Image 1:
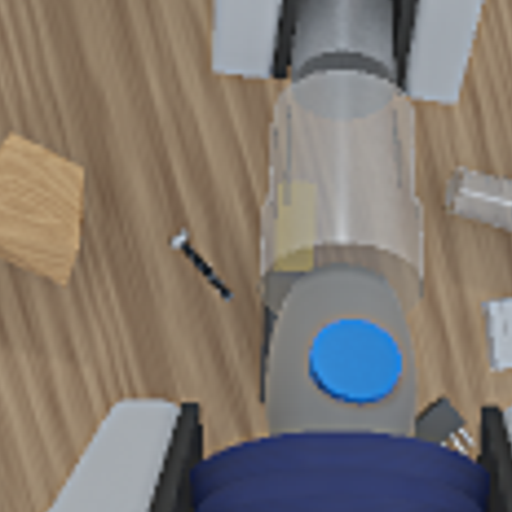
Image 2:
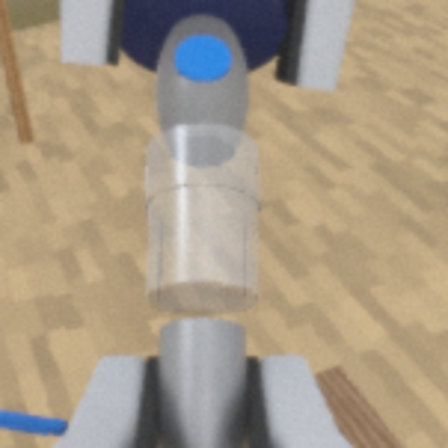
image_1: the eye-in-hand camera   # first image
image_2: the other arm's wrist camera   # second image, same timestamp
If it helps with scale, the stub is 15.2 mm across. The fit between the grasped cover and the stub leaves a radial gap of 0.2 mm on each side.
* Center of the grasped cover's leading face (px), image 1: (342, 115)
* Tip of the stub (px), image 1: (342, 86)
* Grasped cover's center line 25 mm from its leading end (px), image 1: (342, 258)
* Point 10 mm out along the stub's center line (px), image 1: (342, 138)
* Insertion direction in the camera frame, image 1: [0.02, -0.88, 0.47]
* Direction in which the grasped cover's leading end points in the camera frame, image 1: [0.02, -0.88, 0.47]
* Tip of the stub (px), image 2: (202, 330)
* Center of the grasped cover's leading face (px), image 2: (202, 300)
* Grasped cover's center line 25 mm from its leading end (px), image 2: (202, 174)
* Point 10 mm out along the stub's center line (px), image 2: (202, 276)
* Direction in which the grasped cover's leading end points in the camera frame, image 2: [-0.01, 0.97, -0.25]
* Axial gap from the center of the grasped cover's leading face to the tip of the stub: 5.5 mm
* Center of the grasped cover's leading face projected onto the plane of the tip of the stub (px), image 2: (202, 330)
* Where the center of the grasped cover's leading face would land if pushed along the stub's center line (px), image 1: (342, 87)
